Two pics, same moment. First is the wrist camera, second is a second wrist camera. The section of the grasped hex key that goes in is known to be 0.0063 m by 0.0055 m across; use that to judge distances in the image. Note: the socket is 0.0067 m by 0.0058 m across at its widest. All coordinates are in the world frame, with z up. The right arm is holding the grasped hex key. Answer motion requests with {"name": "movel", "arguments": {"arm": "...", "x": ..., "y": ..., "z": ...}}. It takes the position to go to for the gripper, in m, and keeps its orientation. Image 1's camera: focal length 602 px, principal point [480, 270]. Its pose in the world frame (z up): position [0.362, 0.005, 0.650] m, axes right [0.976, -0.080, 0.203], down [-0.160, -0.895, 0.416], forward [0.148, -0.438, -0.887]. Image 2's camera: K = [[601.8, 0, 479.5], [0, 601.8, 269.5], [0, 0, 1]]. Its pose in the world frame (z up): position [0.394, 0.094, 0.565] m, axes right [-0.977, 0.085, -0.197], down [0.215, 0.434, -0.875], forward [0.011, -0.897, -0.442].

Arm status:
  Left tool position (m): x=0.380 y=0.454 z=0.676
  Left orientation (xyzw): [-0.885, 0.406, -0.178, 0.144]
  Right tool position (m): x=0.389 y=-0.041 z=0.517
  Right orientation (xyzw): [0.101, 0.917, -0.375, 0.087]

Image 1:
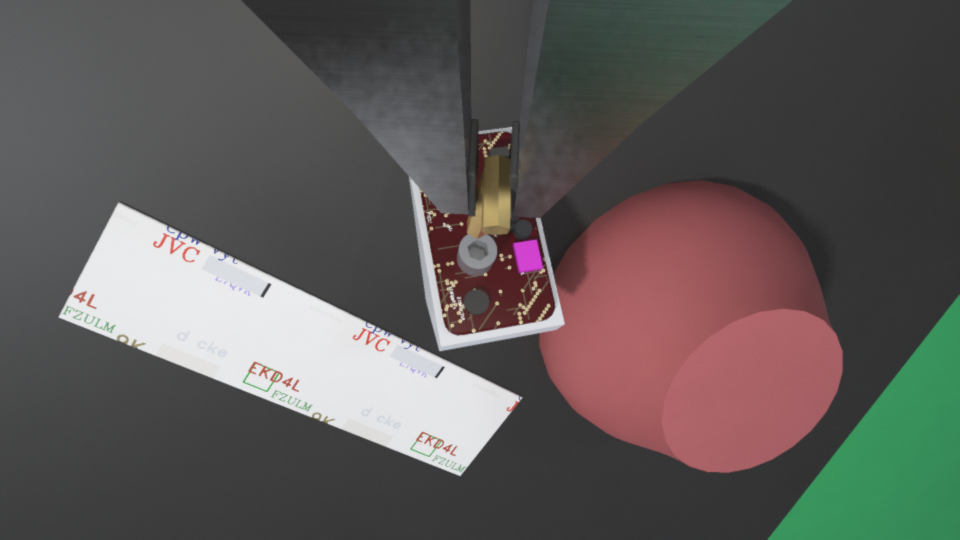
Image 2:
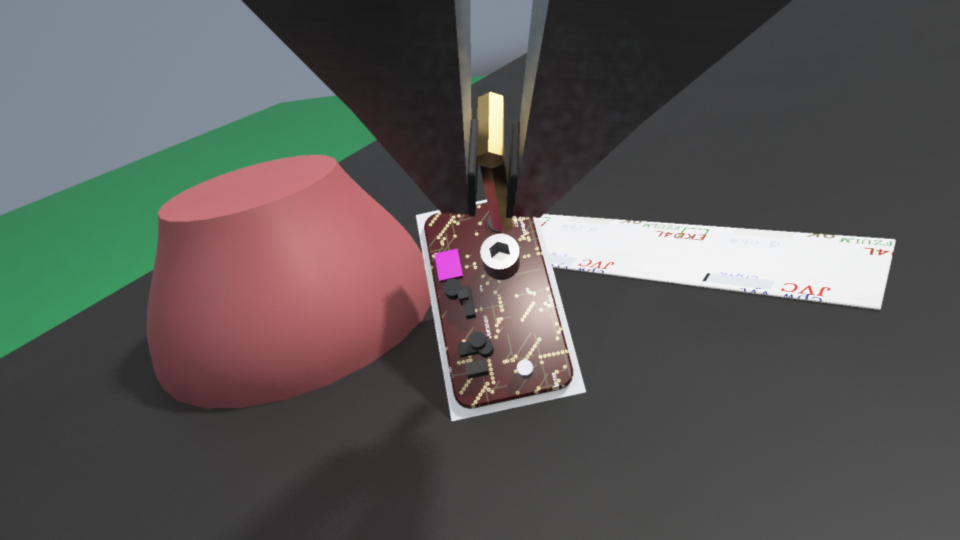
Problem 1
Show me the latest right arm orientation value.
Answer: [0.101, 0.917, -0.375, 0.087]

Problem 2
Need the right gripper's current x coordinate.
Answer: 0.389 m

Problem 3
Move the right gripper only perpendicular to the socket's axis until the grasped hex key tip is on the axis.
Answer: {"name": "movel", "arguments": {"arm": "right", "x": 0.391, "y": -0.042, "z": 0.518}}
